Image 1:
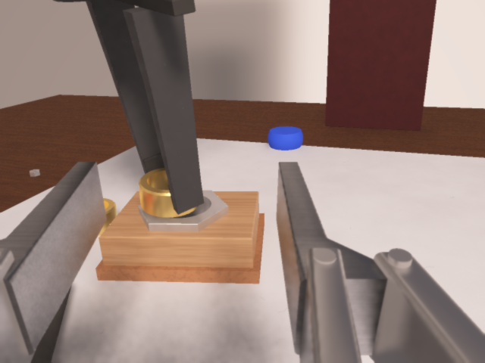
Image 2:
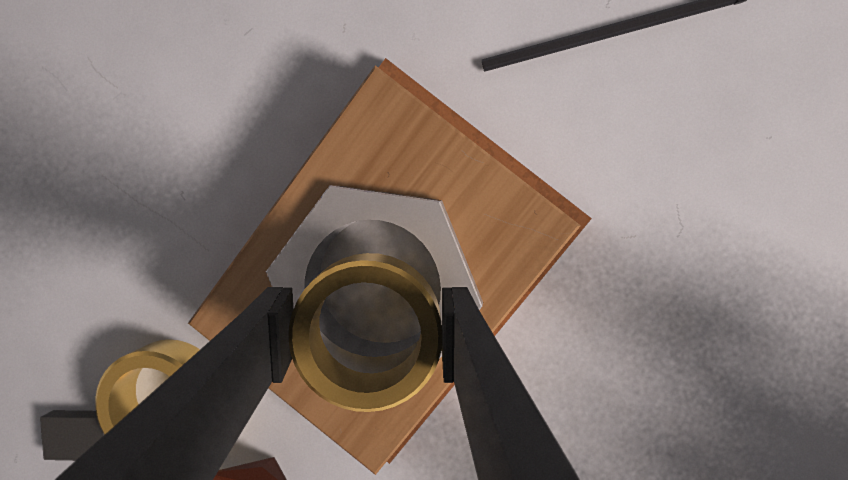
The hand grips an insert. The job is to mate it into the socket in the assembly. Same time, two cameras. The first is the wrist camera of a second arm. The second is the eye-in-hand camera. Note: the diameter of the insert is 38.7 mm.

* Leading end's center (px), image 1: (170, 201)
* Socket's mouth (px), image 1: (182, 205)
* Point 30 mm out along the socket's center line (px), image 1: (178, 163)
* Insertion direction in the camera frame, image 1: [0.04, 0.93, 0.37]
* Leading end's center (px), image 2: (370, 323)
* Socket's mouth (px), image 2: (371, 288)
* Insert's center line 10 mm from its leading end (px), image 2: (367, 332)
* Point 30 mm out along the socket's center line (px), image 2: (345, 310)
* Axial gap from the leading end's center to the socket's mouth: 5.3 mm
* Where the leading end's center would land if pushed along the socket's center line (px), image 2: (374, 319)
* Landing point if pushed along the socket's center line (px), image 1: (171, 209)
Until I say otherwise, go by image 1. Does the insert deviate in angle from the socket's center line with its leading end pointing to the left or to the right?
Left
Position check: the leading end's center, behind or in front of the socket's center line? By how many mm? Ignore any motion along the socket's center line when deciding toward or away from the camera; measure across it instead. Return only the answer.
3.8 mm in front
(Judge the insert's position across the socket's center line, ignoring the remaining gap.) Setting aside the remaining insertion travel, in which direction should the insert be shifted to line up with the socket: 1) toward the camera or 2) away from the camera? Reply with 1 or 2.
2
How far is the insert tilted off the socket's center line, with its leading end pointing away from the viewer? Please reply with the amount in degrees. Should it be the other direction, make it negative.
6.7
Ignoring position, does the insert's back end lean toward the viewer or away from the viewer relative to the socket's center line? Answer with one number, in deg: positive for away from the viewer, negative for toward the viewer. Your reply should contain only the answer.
-6.7
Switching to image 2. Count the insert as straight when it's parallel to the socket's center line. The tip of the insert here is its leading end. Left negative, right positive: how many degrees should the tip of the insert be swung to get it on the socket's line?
7.2°
